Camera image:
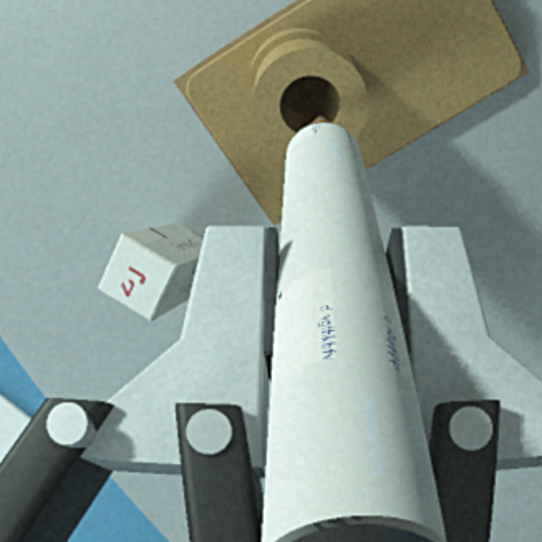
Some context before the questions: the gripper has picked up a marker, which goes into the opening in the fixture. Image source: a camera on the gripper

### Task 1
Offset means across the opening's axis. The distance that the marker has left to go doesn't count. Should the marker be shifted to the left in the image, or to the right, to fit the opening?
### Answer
It should be shifted to the left.

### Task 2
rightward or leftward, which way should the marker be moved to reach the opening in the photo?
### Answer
leftward

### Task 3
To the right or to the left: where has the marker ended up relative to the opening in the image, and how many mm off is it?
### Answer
To the right, 1.8 mm

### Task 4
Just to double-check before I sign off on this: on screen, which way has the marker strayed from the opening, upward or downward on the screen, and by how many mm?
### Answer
Downward, 2.1 mm

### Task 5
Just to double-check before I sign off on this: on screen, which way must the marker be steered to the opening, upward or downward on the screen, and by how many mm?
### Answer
Upward, 2.1 mm

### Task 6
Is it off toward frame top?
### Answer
No

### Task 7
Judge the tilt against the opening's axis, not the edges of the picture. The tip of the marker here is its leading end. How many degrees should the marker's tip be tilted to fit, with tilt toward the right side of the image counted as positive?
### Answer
-3.1°

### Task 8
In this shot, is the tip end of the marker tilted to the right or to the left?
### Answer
It's tilted to the right.

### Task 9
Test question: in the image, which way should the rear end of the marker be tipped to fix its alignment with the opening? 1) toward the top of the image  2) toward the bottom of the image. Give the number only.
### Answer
1
